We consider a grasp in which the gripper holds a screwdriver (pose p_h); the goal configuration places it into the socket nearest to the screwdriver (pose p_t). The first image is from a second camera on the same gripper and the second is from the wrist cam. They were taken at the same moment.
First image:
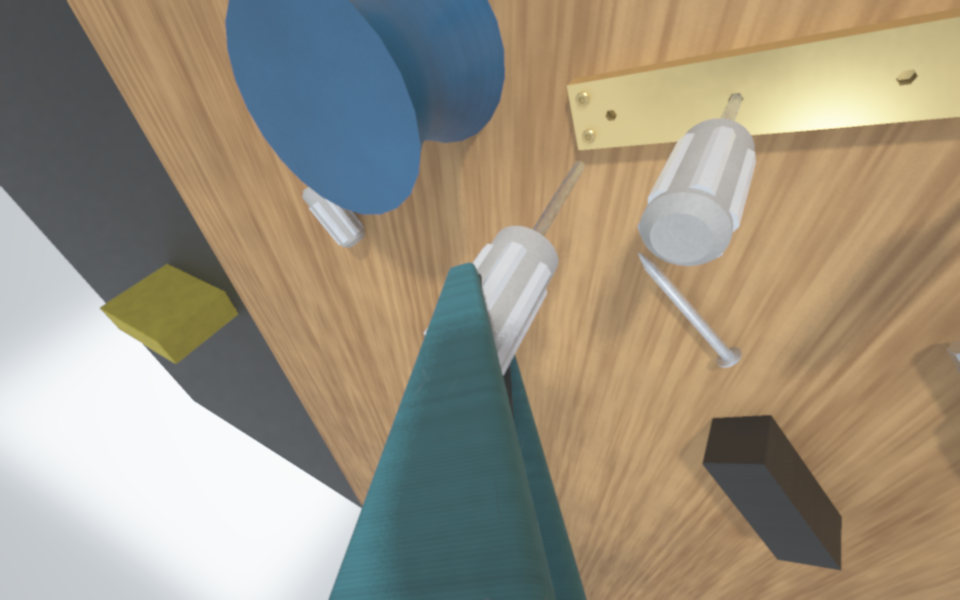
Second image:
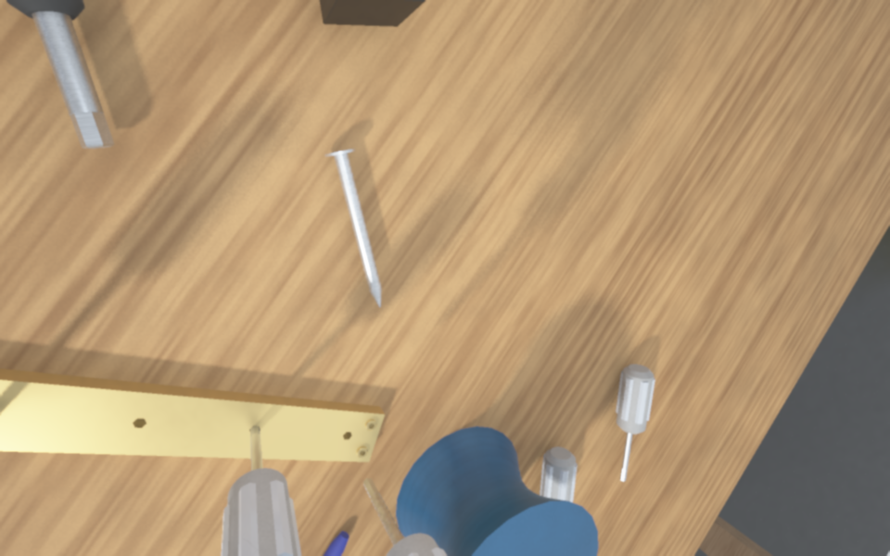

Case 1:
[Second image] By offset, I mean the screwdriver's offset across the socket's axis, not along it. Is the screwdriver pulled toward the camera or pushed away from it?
pulled
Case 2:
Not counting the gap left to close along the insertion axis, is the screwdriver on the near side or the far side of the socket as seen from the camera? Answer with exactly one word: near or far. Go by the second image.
near
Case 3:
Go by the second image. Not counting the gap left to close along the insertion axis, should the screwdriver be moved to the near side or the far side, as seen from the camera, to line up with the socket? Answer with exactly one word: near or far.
far
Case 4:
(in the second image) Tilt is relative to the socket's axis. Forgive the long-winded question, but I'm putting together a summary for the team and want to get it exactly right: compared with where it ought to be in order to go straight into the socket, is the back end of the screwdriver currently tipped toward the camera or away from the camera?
Toward
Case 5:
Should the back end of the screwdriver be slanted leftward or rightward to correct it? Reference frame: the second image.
It should be slanted leftward.
